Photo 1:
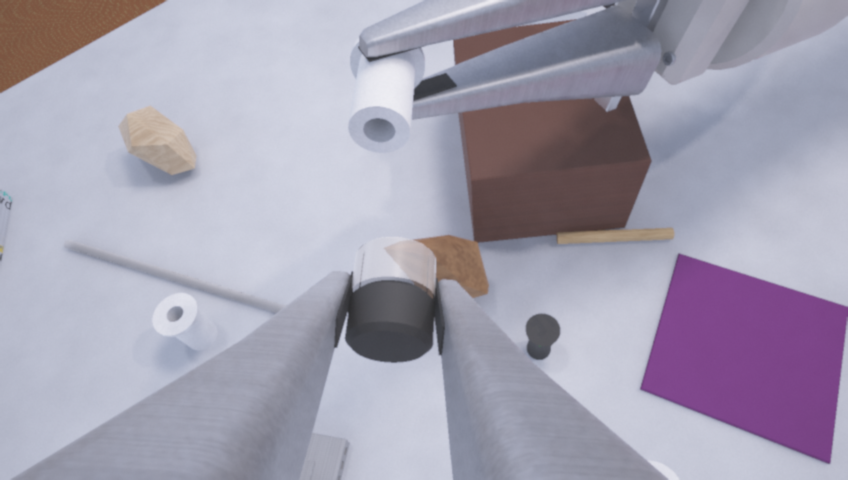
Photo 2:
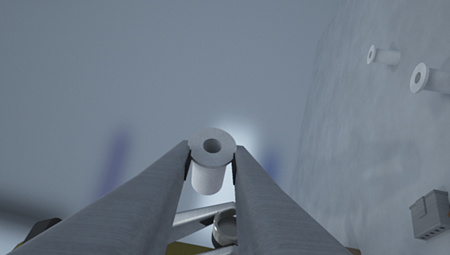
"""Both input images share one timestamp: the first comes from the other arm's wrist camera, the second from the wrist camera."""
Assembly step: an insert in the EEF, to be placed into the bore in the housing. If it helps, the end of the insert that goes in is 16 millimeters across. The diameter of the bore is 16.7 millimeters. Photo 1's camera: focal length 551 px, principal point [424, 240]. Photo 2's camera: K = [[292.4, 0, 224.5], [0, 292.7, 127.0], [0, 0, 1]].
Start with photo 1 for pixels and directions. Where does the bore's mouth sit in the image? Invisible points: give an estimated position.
[396, 259]

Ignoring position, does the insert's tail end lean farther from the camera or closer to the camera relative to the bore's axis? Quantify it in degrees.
Farther, 1 degree

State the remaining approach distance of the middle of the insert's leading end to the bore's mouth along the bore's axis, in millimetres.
28.4 mm

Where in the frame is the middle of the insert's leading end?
[379, 130]

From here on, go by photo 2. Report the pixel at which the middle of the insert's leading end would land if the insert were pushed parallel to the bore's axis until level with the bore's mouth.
[204, 208]

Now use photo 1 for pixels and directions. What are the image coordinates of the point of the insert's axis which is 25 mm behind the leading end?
[386, 70]

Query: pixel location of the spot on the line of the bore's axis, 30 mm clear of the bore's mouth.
[403, 170]

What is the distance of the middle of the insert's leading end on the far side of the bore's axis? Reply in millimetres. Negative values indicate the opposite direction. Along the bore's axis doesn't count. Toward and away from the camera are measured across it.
-15.9

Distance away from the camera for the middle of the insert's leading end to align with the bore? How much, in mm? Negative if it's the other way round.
15.9

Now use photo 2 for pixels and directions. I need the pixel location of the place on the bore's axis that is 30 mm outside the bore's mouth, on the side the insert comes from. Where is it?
[238, 195]

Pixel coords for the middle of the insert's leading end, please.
[207, 181]

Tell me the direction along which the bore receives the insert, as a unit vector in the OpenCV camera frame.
[-0.10, 0.68, 0.73]

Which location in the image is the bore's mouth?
[231, 222]

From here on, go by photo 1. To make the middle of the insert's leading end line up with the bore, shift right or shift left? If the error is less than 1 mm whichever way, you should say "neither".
Right

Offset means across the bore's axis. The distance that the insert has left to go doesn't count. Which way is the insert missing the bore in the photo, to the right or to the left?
It's missing it to the left.

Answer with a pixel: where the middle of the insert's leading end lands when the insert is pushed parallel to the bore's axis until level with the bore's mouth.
[368, 218]
